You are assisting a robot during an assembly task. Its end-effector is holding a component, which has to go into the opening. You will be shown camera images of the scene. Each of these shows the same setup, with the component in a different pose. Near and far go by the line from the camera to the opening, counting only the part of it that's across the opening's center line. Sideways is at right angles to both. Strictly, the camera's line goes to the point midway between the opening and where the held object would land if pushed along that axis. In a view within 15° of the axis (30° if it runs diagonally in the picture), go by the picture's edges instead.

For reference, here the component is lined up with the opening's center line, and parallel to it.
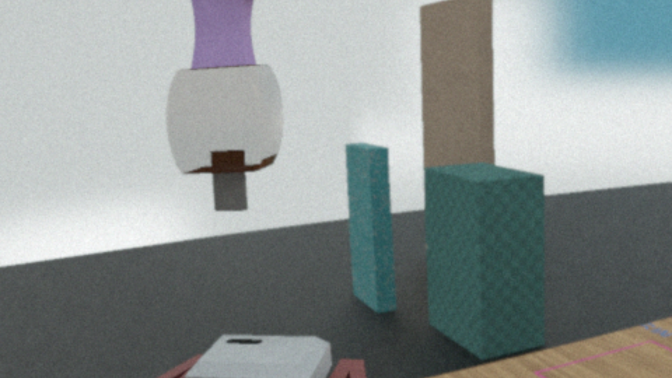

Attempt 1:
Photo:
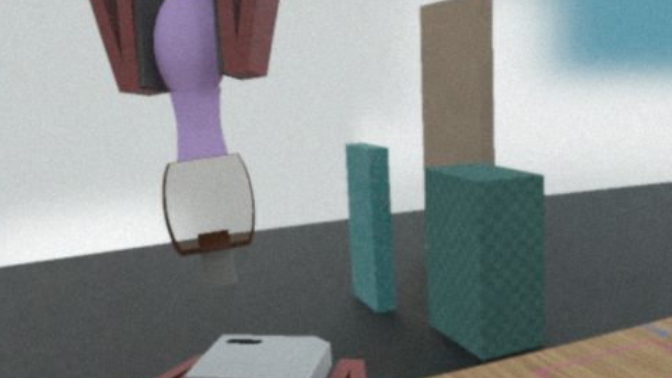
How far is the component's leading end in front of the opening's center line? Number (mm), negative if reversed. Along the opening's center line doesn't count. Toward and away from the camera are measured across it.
-11.9
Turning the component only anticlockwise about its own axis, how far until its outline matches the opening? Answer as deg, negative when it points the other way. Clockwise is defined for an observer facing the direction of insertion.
-22.4
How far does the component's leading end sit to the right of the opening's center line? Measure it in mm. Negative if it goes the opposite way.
-3.0
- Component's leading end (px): (221, 284)
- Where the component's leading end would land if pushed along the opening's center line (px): (225, 321)
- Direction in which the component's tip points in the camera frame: [0.10, 0.98, 0.16]

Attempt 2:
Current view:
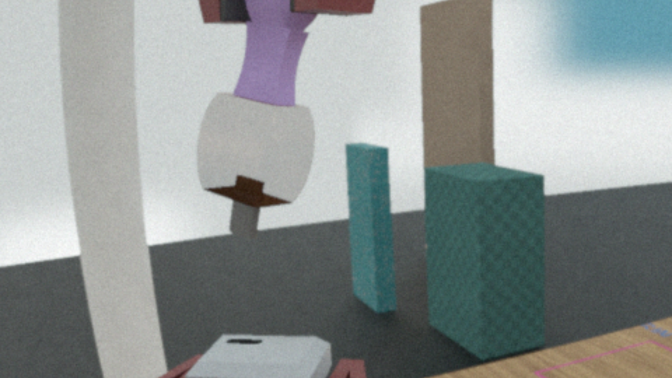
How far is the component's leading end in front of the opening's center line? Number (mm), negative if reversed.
-4.3
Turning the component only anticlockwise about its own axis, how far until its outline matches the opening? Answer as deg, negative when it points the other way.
21.6
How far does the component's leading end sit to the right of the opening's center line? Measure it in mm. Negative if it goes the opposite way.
1.5
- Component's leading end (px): (242, 234)
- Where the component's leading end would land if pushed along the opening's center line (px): (251, 332)
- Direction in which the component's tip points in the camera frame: [-0.22, 0.95, 0.22]

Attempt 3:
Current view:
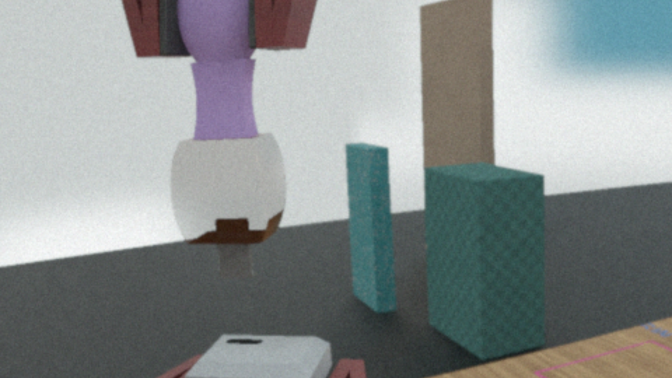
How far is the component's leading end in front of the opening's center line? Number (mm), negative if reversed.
0.2
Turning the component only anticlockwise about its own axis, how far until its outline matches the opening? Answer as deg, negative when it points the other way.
0.0
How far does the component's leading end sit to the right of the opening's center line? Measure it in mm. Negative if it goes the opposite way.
-0.1
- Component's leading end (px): (236, 276)
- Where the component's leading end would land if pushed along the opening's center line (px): (244, 341)
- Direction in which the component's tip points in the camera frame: [0.00, 0.97, 0.24]

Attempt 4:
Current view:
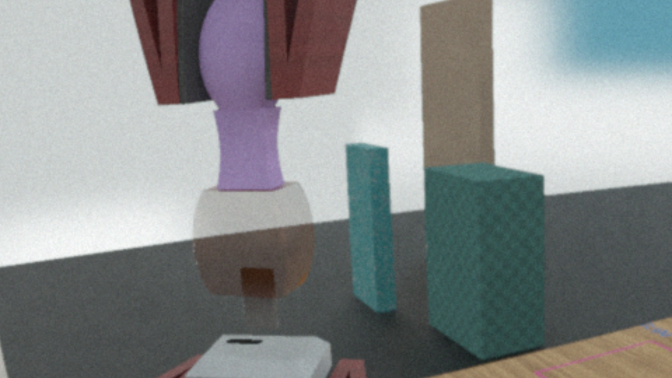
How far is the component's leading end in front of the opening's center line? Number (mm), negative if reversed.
4.7
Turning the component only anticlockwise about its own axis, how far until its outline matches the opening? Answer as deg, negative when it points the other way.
8.4
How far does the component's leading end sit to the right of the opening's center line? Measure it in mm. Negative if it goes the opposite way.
3.4
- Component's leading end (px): (262, 326)
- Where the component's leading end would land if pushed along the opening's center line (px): (264, 349)
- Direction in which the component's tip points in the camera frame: [0.00, 0.97, 0.24]
